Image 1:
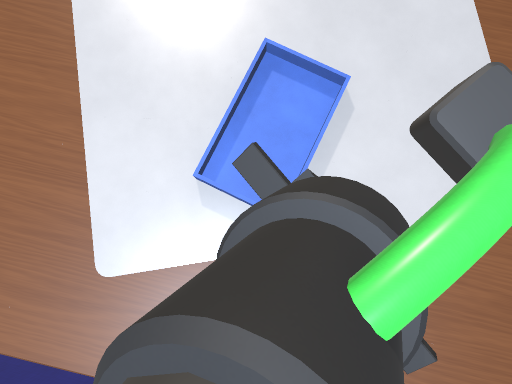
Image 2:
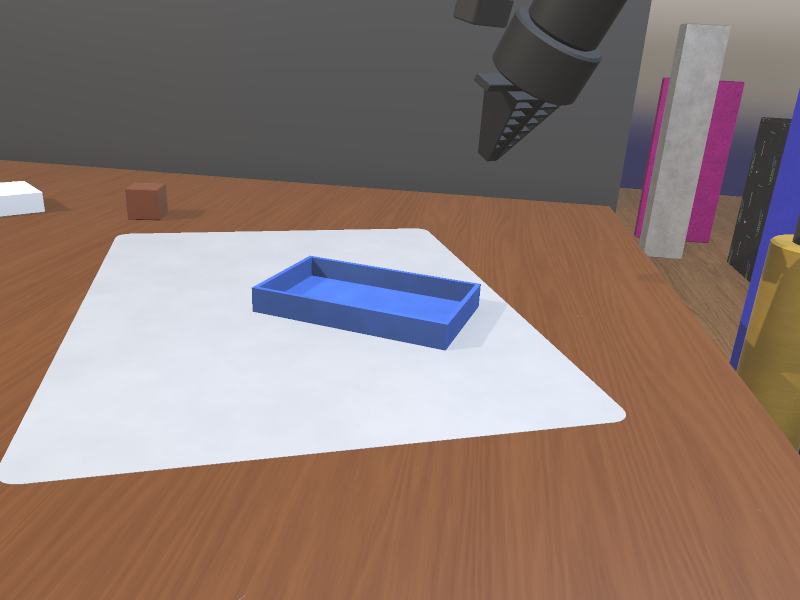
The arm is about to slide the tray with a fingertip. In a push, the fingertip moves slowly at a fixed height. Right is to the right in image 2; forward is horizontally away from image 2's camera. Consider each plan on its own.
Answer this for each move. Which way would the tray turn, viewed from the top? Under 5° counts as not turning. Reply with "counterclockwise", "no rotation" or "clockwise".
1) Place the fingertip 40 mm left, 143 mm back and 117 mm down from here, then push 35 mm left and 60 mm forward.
counterclockwise
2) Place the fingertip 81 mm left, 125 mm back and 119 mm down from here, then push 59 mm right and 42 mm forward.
counterclockwise
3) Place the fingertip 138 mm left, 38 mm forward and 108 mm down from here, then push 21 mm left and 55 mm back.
counterclockwise
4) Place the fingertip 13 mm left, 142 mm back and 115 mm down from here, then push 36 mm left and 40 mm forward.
no rotation
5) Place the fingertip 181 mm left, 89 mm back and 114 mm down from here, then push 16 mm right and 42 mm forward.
clockwise
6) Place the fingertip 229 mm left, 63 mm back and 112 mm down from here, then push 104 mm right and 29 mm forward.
clockwise
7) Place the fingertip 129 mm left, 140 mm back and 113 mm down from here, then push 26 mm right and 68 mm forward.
no rotation
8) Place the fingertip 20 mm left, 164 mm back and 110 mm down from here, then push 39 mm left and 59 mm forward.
counterclockwise
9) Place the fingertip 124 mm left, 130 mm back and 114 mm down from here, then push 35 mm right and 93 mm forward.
no rotation
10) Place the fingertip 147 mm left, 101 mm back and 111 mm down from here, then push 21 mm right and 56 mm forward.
clockwise
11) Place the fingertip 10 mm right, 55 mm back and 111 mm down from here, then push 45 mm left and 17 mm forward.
counterclockwise
